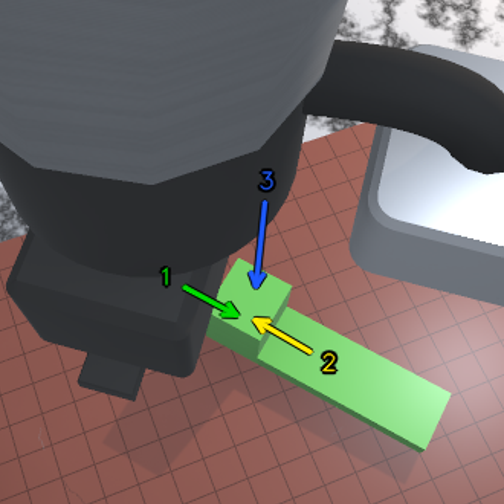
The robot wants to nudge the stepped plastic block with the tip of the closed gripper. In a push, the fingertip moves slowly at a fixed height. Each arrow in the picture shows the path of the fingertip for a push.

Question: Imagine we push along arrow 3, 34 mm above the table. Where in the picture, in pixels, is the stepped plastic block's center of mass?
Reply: (294, 341)

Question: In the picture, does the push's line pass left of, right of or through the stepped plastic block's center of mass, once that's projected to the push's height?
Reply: Left of it

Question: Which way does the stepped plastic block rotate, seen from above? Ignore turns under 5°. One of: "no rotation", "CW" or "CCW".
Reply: CCW
